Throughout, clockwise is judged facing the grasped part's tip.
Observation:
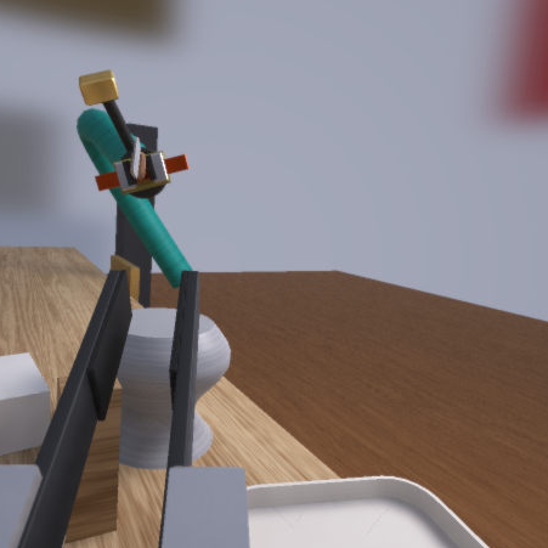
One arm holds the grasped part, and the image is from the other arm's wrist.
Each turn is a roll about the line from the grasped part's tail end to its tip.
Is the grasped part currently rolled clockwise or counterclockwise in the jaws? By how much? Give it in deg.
22.3° clockwise
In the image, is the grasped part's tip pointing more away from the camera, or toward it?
Toward
